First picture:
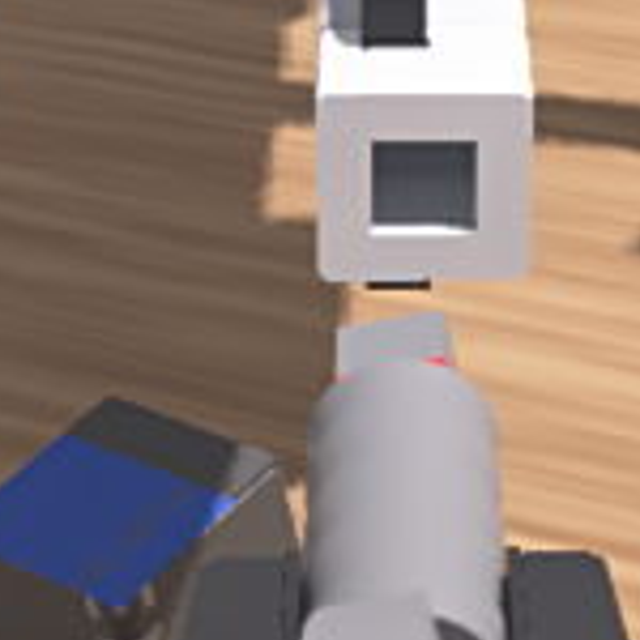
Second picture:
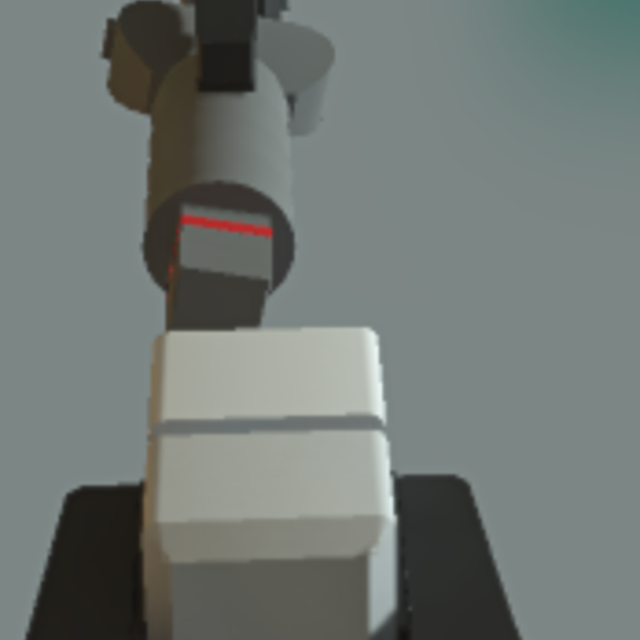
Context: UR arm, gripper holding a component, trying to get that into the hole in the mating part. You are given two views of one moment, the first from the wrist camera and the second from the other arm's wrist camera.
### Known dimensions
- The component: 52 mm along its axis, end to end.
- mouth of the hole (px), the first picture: (424, 188)
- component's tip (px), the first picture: (402, 360)
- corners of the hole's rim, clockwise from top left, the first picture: (370, 141), (478, 140), (477, 234), (371, 235)
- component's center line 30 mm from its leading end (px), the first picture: (404, 627)
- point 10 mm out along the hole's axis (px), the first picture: (425, 254)
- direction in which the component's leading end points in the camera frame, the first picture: [-0.07, -0.45, 0.89]
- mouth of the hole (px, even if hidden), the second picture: (267, 422)
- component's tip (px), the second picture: (218, 310)
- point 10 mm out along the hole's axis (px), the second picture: (265, 347)
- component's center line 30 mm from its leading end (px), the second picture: (220, 135)
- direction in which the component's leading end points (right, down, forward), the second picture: [0.08, 0.46, -0.89]
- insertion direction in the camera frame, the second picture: [0.08, 0.46, -0.89]
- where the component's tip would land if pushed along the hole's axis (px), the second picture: (216, 443)
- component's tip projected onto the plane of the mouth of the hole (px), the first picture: (401, 231)

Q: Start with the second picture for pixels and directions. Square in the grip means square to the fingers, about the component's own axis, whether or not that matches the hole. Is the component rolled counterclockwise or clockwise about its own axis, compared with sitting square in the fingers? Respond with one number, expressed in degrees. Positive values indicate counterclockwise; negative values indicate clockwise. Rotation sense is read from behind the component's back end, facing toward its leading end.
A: +12

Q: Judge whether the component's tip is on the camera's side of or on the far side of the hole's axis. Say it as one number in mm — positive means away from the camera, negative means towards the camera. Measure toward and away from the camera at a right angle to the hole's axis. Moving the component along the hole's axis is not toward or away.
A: +1.8

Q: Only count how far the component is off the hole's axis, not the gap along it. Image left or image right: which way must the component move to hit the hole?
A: Image right

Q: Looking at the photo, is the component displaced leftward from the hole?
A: Yes

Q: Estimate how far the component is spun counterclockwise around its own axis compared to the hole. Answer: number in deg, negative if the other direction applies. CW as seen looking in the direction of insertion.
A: +12

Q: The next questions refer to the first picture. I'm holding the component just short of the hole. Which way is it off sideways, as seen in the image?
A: Left.

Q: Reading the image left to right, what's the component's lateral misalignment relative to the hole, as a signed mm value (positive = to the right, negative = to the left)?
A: -1.8 mm
